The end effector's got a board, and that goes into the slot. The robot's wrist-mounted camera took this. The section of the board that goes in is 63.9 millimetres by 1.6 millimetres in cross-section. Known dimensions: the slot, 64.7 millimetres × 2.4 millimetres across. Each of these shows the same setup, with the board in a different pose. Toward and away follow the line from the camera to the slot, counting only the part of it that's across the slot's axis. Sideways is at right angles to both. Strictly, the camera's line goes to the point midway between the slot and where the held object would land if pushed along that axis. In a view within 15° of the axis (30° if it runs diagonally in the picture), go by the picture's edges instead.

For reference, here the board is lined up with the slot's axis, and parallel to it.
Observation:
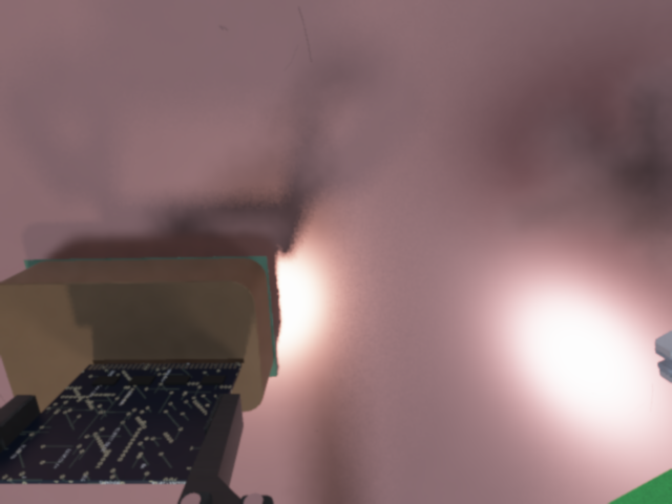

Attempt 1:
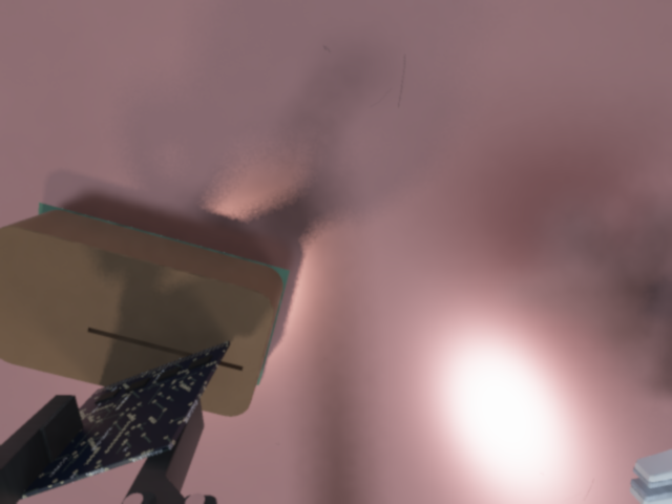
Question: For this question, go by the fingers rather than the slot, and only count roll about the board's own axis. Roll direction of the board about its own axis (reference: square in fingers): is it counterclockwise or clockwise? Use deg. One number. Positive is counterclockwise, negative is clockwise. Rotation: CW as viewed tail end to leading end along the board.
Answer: 21
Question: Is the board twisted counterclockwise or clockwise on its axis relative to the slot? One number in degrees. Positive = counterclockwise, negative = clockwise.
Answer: 39
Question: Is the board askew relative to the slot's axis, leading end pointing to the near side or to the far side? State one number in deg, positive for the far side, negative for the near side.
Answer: 1
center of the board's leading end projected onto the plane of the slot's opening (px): (163, 366)
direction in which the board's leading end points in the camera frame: [0.04, -0.29, 0.96]

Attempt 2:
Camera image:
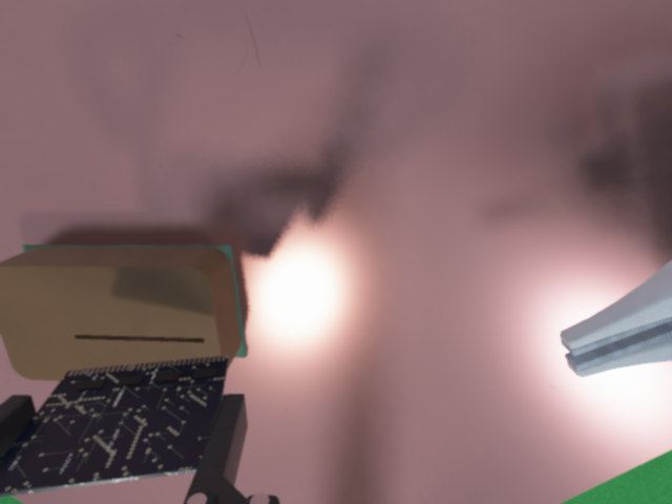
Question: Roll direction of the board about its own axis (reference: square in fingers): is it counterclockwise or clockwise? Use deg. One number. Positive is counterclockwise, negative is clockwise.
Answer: 0
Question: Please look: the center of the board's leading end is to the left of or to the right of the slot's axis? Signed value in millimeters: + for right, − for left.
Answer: 12
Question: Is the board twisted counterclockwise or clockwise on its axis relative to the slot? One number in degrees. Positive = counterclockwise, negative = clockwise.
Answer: 0
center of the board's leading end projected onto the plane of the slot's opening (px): (174, 337)
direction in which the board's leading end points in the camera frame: [-0.14, -0.34, 0.93]

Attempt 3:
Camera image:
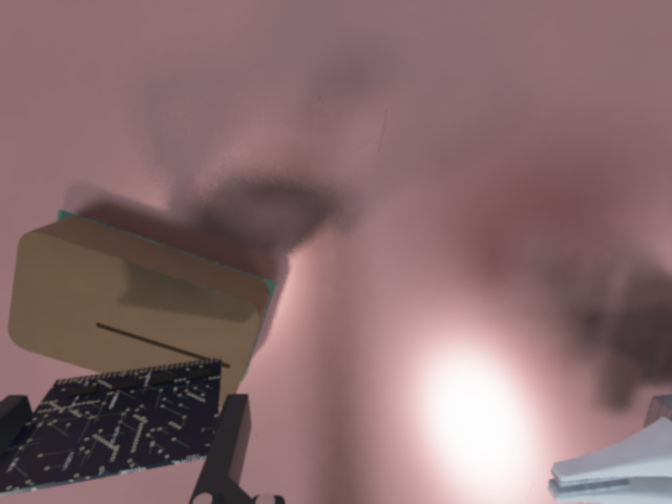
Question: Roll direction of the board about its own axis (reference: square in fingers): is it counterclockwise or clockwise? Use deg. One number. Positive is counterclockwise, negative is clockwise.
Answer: 0
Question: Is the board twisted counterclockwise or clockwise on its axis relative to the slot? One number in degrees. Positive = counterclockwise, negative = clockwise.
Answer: 21
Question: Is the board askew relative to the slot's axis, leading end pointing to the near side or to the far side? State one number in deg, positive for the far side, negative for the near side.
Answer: 12
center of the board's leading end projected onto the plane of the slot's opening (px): (165, 340)
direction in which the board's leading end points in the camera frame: [-0.23, -0.26, 0.94]

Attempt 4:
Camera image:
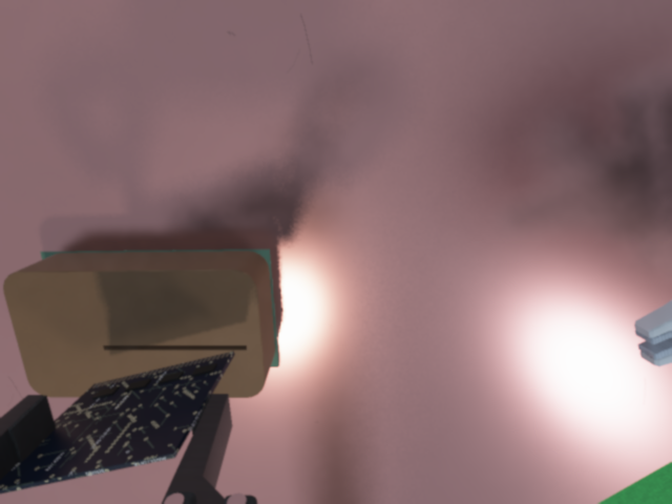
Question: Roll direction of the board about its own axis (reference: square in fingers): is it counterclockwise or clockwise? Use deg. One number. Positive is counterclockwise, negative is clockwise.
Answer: 14
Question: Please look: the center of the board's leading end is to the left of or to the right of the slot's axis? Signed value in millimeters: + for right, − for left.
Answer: 2
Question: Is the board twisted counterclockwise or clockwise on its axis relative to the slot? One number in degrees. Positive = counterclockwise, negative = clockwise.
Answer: 14
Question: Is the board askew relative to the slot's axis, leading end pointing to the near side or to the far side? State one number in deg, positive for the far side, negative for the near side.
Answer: 1
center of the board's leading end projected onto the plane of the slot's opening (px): (174, 354)
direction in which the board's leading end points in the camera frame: [0.05, -0.26, 0.97]

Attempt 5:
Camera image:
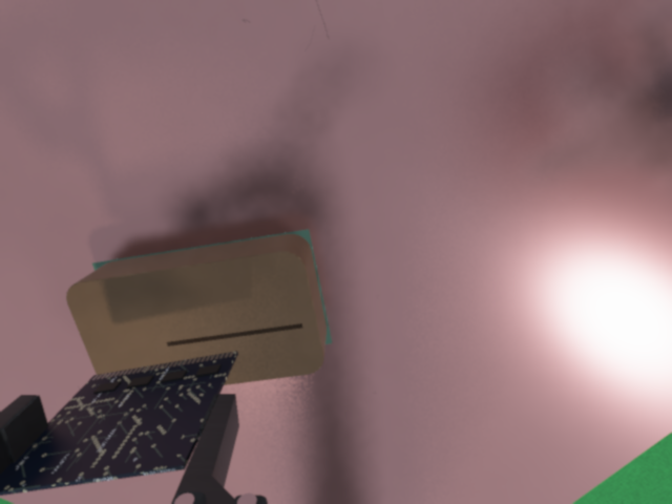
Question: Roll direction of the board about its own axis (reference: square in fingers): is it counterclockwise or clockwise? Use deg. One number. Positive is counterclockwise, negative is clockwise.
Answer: 11
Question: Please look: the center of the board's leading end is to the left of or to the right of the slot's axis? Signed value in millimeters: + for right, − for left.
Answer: -19
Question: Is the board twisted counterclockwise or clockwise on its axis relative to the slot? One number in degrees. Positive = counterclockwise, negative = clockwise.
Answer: 3
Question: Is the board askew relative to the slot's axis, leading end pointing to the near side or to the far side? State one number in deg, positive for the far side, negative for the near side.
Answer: -1
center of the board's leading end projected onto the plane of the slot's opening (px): (183, 339)
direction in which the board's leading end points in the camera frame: [0.04, -0.32, 0.95]
